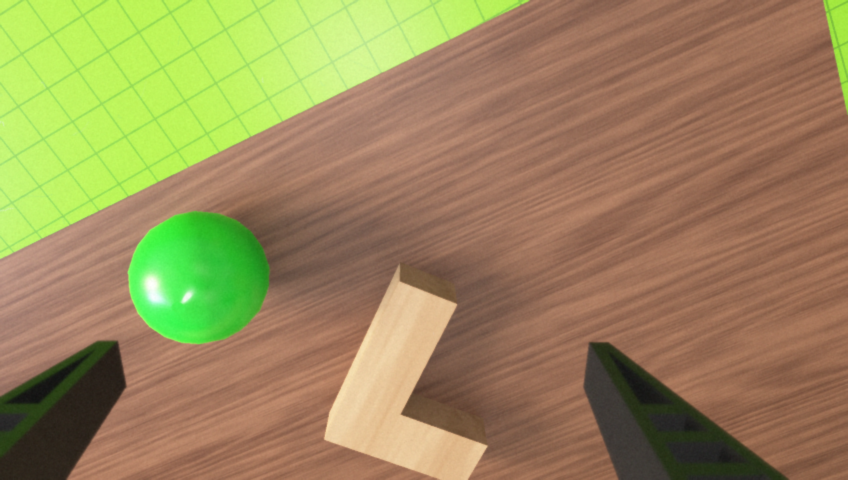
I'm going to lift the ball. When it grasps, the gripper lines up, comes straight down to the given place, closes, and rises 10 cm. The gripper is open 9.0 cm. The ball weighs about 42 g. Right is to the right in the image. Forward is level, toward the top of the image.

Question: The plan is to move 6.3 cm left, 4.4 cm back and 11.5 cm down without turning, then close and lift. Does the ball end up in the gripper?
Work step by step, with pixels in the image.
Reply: Open fingertips: (108, 298) and (340, 299)
Their height above the table: 2.8 cm
Way in: clear.
The fingers overlap it by 2.3 cm from their tips.
Width at the pads: 4.9 cm
Once gripped, the pads press on it about 15° from head-on.
Weight: about 42 g
Center of mass: (201, 277), 0.8 cm horizontally from the middle of where it's gripped
The pads can hold that.
Answer: Yes.
